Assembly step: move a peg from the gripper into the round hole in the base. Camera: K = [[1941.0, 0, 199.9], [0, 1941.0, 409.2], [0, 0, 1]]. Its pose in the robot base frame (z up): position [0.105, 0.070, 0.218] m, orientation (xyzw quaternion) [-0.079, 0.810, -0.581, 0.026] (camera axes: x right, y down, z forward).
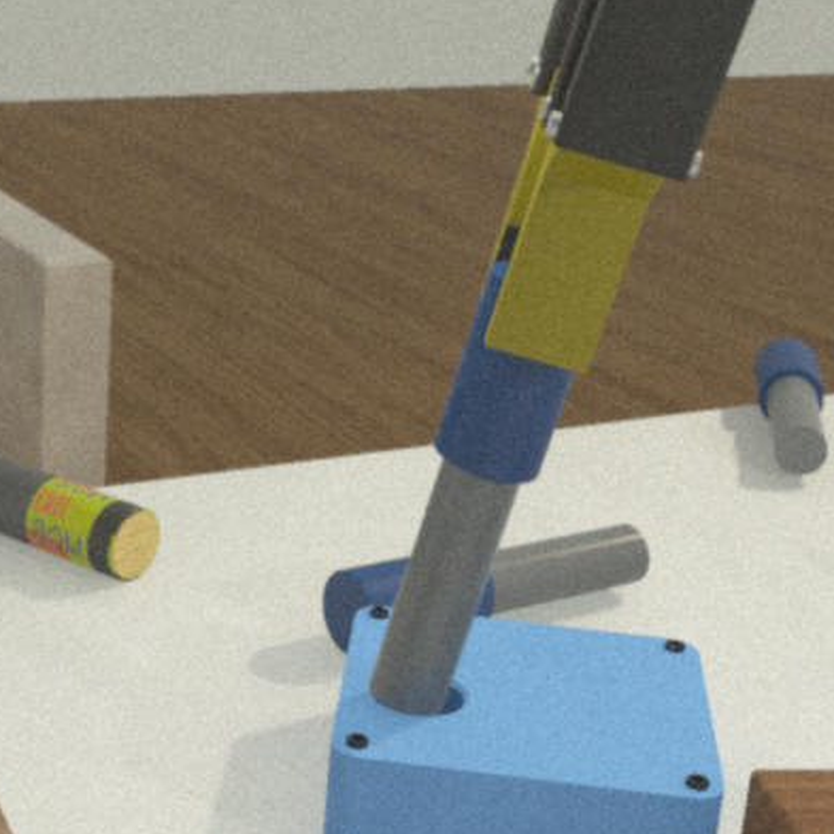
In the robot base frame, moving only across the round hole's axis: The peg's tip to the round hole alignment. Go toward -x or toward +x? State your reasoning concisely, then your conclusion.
Move to the right ≈ 2.7 mm, along [-1.00, -0.01, 0.00]
Move away from the viewer ≈ 5.8 mm, along [0.01, -1.00, 0.00]
x: 2.7 × -1.0 + 5.8 × 0.01 = -2.6 mm
=> -x
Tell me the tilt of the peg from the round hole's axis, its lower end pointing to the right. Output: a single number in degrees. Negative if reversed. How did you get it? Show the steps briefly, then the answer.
Lower end at x=405, y=695
50 mm back along its center line: x=476, y=486
If it were straight, that would be at x=425, y=476
The difference has a component of 51.2 px to the right
At about 4.92 px/mm, that's 51.2 / 4.92 = 10.4 mm
Its upper end leans asin(10.4 / 50) = 12° that way, so its lower end points to the left
=> -12
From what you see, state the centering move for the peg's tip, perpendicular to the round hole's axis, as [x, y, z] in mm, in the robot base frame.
[-2.7, -5.8, 0.0]
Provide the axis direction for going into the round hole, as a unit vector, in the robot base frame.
[0.00, 0.00, -1.00]
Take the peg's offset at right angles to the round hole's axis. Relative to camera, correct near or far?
Far
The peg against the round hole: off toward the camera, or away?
toward the camera
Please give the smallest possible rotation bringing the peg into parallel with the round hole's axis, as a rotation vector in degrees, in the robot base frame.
[0, 12, 0]
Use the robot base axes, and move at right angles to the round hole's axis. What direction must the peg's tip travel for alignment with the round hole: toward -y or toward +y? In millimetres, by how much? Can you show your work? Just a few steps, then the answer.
Move to the right ≈ 2.7 mm, along [-1.00, -0.01, 0.00]
Move away from the viewer ≈ 5.8 mm, along [0.01, -1.00, 0.00]
y: 2.7 × -0.01 + 5.8 × -1.0 = -5.8 mm
=> 5.8 mm -y
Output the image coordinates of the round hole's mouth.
x=418, y=692
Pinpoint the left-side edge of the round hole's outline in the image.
x=373, y=687
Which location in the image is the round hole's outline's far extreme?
x=420, y=672
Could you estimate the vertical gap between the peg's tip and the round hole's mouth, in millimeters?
1.9
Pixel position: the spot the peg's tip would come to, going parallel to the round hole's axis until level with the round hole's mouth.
x=404, y=703
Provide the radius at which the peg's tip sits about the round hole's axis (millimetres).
6.4
